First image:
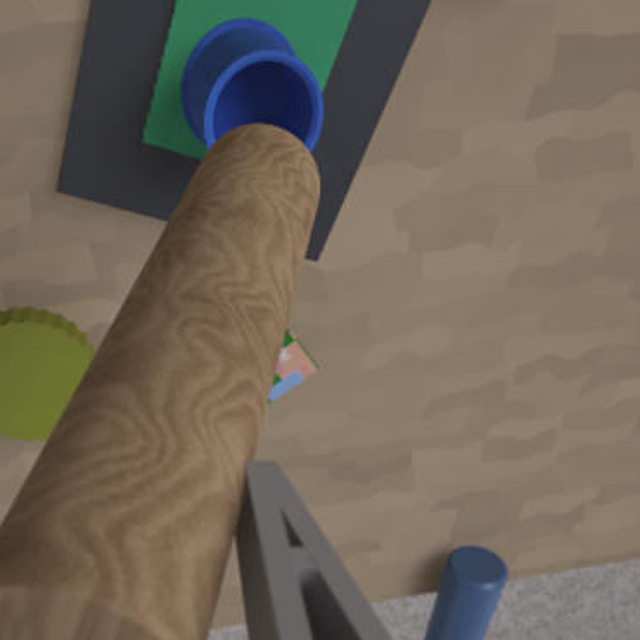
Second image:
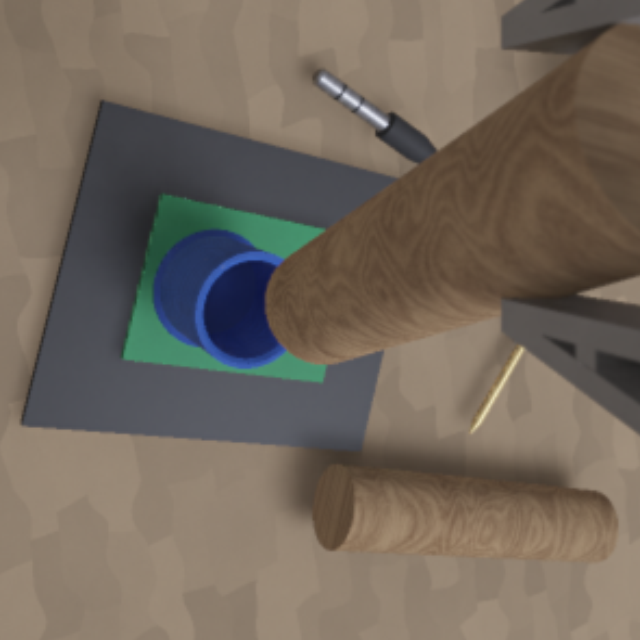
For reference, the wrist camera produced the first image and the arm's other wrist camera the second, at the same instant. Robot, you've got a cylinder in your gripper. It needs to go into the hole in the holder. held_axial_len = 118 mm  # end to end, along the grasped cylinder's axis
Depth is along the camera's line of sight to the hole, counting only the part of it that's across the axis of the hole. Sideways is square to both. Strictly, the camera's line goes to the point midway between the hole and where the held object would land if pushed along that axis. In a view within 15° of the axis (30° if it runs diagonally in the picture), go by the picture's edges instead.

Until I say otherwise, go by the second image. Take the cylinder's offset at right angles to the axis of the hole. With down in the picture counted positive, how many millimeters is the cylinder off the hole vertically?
-9 mm
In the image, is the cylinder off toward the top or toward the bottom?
Top
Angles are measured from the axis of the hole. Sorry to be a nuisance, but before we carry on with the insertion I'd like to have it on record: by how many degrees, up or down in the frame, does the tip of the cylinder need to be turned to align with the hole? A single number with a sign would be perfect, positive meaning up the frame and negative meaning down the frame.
+15°
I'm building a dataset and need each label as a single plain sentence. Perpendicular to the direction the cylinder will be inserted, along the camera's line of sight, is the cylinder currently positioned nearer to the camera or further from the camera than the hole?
It is positioned nearer to the camera.
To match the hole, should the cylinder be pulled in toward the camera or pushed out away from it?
Pushed out
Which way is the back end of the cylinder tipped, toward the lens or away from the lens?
Toward the lens
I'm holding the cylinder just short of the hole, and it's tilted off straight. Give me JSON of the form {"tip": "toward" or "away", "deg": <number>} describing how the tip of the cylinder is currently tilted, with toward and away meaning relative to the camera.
{"tip": "away", "deg": 16}
